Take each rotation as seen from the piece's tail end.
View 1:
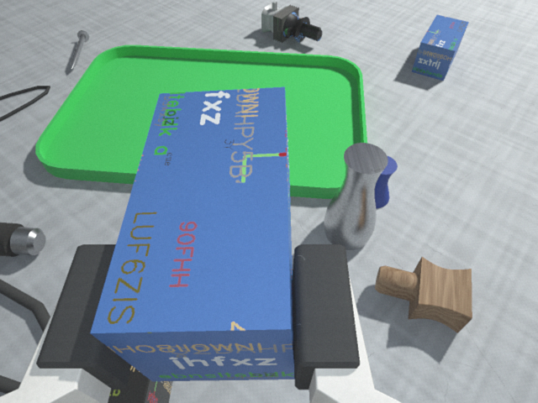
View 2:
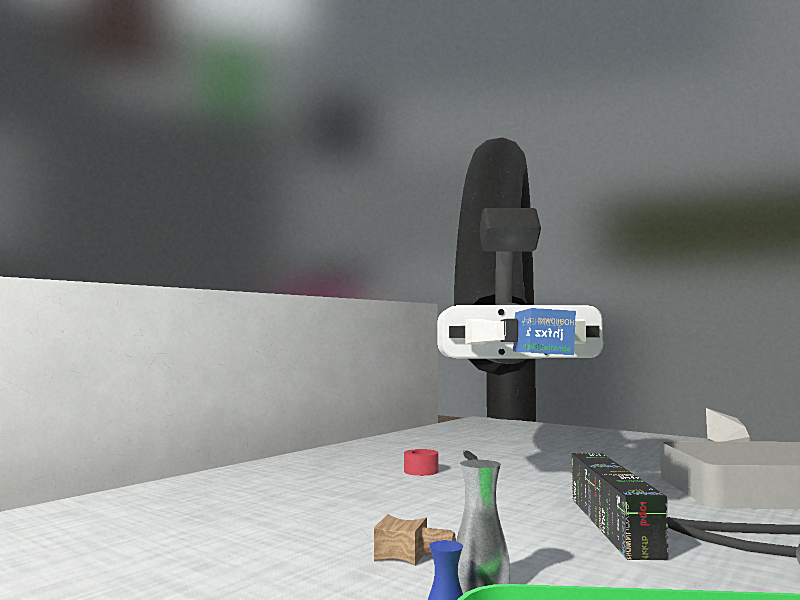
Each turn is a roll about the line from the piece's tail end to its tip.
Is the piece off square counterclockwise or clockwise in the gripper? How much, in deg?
4 deg counterclockwise

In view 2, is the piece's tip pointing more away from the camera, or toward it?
Toward

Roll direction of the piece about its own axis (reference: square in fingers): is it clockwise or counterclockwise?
Counterclockwise
